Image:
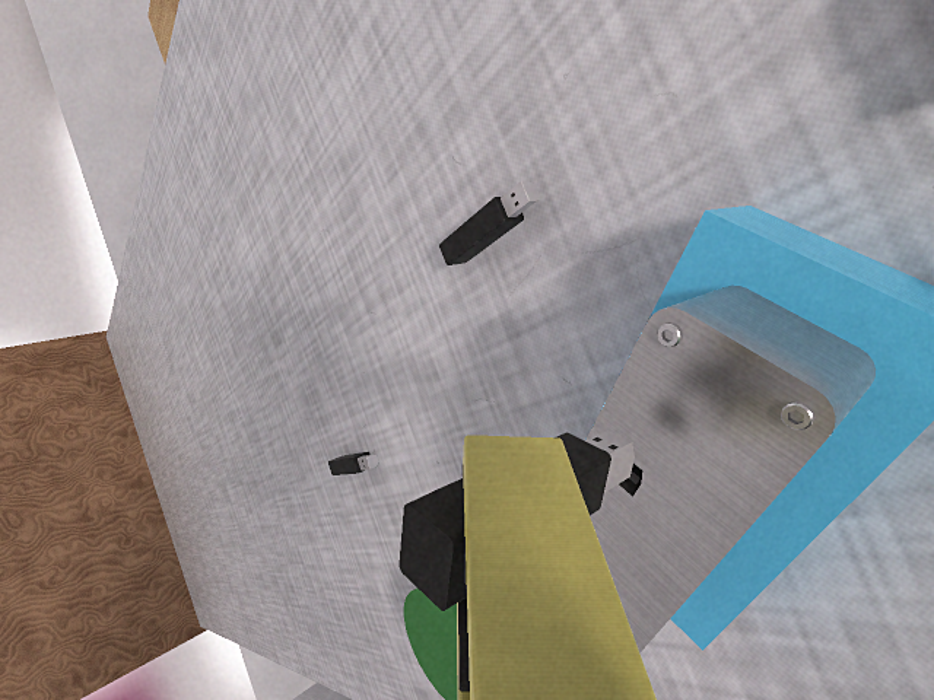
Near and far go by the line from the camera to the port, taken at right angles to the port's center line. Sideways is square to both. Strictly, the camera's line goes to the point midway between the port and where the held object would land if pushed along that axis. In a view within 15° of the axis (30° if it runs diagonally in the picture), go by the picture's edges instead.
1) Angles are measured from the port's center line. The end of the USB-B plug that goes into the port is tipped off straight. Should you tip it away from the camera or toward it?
toward
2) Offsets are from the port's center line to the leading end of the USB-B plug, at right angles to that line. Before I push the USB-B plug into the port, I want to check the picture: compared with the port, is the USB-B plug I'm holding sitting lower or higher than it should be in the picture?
higher
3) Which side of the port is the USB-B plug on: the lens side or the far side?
the lens side
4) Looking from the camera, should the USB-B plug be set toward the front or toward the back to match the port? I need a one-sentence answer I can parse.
It should be set toward the back.
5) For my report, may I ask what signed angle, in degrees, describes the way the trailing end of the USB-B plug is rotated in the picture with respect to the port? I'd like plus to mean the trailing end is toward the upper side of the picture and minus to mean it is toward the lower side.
+2°
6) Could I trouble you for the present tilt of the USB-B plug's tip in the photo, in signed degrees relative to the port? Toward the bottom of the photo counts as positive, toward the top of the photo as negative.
+2°
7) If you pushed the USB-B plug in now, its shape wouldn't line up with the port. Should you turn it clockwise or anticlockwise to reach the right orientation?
Turn it clockwise.
